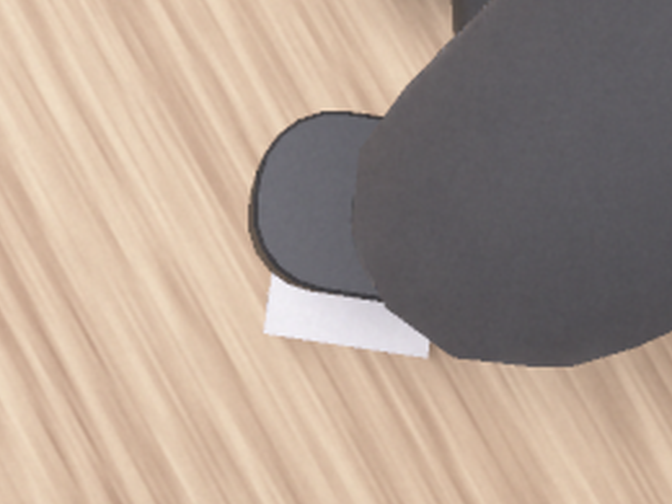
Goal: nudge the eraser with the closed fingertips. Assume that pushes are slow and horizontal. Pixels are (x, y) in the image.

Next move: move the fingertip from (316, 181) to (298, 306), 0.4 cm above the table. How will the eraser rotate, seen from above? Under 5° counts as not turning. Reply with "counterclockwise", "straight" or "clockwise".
counterclockwise
